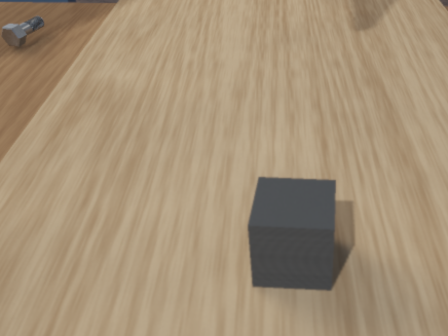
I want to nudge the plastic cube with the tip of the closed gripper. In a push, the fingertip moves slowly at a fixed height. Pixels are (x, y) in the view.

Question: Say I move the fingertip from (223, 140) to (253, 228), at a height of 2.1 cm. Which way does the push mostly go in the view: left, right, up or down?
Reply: down

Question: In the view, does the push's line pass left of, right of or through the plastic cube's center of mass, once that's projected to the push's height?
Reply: Left of it

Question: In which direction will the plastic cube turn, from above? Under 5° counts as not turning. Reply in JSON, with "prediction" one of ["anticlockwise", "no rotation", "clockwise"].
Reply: {"prediction": "anticlockwise"}
